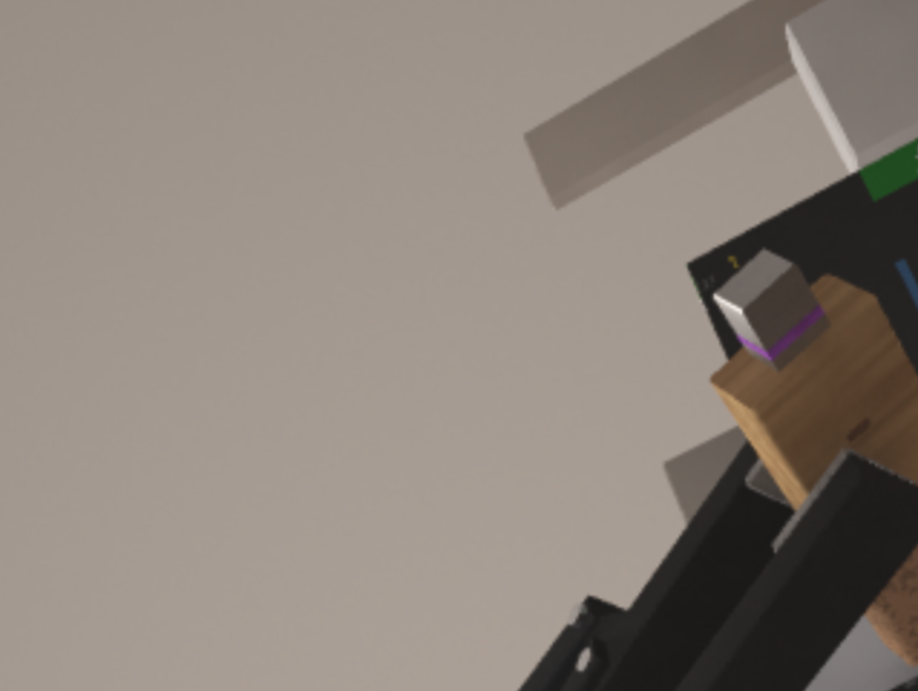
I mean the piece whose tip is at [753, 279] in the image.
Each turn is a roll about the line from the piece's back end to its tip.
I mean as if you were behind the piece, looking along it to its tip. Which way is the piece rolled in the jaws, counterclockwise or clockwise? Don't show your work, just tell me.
clockwise
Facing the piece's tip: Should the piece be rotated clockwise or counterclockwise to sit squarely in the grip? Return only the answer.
clockwise
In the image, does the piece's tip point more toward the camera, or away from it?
toward
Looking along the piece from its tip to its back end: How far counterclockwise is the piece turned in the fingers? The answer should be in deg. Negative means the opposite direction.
+15
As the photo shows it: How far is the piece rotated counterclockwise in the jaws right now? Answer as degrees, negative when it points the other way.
+15
